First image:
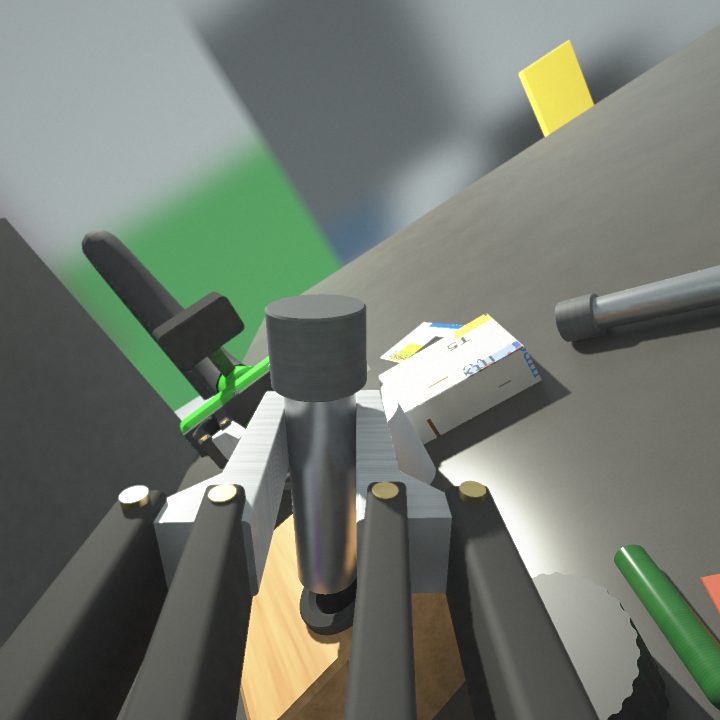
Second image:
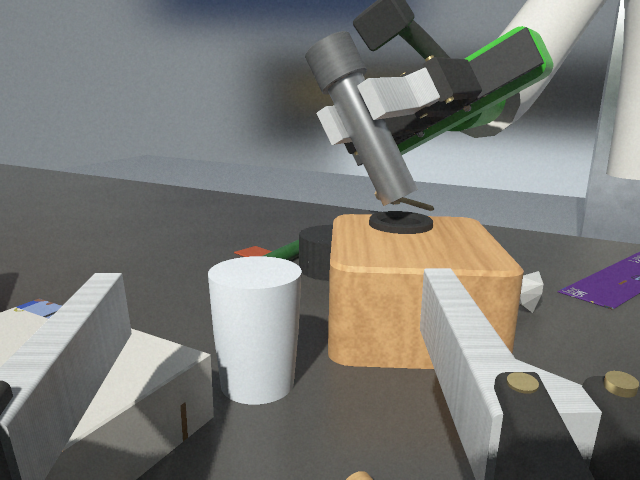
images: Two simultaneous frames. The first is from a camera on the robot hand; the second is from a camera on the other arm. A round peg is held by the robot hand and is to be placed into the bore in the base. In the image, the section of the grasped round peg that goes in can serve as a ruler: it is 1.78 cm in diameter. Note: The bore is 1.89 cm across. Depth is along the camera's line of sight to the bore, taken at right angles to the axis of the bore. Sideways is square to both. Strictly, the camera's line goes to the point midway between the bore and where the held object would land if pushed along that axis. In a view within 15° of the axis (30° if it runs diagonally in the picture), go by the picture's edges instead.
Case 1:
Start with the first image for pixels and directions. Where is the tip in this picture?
(328, 569)
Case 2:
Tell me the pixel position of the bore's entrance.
(338, 581)
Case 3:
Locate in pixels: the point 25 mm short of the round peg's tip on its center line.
(324, 499)
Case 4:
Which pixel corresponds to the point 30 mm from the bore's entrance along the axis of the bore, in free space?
(281, 514)
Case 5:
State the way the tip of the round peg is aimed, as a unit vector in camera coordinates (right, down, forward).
[0.01, 0.93, 0.37]
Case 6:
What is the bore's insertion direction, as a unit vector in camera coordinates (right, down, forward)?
[0.53, 0.79, 0.32]
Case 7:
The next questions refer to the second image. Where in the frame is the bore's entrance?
(401, 218)
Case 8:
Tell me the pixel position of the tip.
(400, 197)
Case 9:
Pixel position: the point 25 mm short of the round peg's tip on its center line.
(377, 149)
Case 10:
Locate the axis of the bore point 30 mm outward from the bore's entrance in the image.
(405, 153)
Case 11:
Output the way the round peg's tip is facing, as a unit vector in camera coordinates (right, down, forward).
[0.43, 0.90, 0.00]
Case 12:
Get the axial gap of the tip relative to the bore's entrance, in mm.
9
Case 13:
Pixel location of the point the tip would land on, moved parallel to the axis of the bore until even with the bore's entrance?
(399, 216)
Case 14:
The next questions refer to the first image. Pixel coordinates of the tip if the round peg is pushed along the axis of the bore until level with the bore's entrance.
(344, 588)
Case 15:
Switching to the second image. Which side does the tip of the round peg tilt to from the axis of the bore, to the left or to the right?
Right
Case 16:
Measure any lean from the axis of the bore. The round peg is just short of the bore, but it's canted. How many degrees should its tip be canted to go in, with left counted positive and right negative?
+29°
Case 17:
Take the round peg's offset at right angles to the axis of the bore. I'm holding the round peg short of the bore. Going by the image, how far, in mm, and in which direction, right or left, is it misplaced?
1 mm, left
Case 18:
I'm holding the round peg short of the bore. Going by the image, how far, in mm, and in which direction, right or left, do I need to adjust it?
1 mm, right
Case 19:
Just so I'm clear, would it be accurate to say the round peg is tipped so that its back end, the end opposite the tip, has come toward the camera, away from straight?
No
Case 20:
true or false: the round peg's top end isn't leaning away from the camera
false
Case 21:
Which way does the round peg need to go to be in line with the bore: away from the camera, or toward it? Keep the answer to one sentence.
It needs to go toward the camera.
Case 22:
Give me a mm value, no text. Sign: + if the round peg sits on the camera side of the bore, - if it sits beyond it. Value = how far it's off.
-4
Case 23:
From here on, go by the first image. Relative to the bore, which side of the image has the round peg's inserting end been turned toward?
Left
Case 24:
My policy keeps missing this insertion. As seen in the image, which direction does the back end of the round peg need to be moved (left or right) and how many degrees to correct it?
Left, 26 degrees
